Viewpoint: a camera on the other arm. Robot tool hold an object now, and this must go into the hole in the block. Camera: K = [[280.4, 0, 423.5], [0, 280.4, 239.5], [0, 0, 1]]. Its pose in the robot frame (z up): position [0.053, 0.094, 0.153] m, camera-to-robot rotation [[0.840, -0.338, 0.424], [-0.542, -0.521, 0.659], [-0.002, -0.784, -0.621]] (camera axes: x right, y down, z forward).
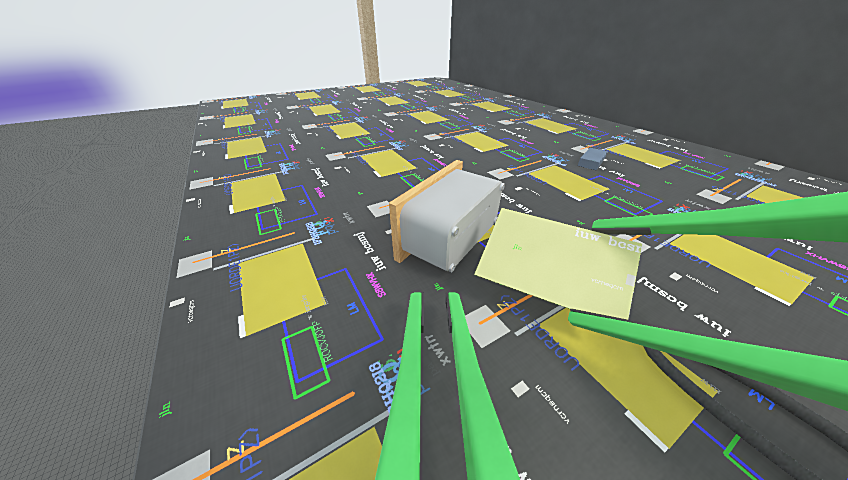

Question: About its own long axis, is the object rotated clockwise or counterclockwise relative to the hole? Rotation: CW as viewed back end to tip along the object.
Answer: Counterclockwise
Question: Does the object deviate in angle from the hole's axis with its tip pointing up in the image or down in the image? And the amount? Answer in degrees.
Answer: Down, 5°
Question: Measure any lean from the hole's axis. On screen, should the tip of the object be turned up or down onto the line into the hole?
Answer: up
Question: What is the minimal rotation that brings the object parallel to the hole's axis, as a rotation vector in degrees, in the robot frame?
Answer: [0, 0, -7]
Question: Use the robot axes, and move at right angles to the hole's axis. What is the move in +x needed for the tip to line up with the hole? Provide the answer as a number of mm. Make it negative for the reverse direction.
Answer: 10
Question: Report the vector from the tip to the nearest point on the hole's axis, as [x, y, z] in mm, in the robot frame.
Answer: [9.9, 3.9, 1.7]
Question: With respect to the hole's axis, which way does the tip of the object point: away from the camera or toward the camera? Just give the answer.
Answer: Toward
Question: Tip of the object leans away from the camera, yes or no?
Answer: No
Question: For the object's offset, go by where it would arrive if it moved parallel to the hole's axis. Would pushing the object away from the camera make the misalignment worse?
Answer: No
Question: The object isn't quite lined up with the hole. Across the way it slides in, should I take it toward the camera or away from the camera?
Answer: away
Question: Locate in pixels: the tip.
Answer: [488, 239]
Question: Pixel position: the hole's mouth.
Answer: [473, 221]
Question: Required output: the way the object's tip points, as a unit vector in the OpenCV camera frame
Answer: [-0.88, -0.29, 0.37]
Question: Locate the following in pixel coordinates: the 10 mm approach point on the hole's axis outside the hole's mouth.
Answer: [485, 226]
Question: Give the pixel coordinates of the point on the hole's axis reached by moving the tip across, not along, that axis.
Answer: [495, 230]
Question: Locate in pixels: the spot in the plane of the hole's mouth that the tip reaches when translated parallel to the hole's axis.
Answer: [465, 230]
